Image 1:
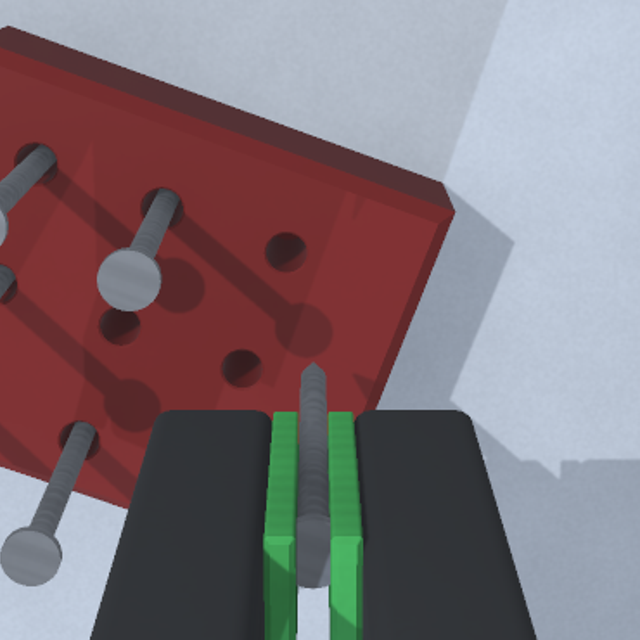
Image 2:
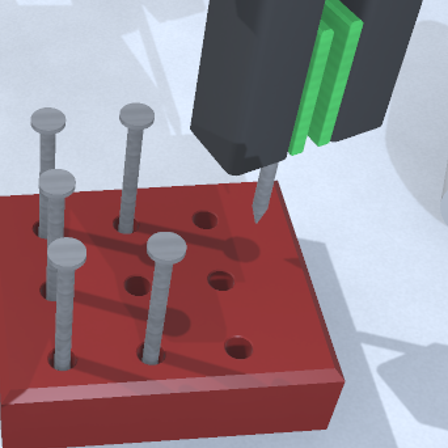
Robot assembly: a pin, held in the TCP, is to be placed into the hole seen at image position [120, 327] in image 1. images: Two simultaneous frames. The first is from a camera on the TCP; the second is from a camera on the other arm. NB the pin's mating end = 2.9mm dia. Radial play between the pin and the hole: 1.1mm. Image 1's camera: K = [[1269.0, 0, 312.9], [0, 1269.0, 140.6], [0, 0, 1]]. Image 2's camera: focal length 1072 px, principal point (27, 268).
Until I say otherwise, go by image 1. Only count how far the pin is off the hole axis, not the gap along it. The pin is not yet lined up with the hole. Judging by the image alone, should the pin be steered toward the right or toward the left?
Toward the left

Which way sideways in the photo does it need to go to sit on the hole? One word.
left

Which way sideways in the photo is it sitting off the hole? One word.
right
